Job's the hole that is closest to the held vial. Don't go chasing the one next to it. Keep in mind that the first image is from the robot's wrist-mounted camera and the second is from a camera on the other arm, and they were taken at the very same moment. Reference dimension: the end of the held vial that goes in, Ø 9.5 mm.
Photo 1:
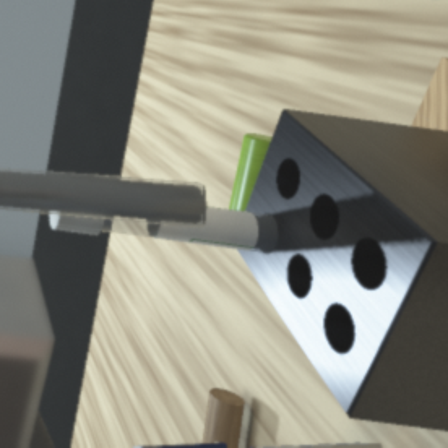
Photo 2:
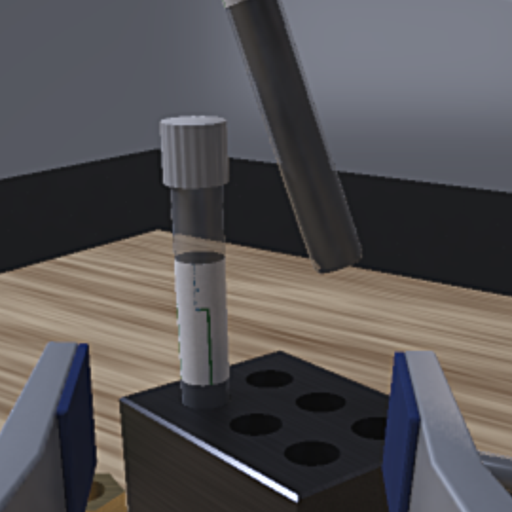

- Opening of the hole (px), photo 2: [320, 402]

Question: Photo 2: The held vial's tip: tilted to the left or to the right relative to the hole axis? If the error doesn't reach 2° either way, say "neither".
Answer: Right

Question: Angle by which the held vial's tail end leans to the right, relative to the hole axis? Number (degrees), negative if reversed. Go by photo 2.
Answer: -19
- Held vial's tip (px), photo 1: [204, 205]

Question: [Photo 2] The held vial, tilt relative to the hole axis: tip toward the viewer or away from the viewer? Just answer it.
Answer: Toward
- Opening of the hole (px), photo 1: [323, 216]

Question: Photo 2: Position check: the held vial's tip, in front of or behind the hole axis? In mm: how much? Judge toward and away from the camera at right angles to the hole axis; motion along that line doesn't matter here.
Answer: In front, 2 mm
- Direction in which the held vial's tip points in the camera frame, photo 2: [0.33, 0.89, 0.31]

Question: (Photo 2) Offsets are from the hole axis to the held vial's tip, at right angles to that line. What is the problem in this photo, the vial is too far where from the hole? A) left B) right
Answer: B
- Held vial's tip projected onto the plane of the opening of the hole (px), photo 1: [335, 223]
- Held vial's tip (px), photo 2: [339, 264]
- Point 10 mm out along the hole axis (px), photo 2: [320, 354]
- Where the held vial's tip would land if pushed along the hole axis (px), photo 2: [338, 406]

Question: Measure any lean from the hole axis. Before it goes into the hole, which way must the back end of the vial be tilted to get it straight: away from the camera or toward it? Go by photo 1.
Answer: The back end must be tilted 18° toward the camera.

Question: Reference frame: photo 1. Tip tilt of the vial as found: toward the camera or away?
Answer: As found, the tip is tilted 18° toward the camera.

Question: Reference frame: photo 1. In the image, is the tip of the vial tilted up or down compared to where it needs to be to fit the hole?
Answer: up
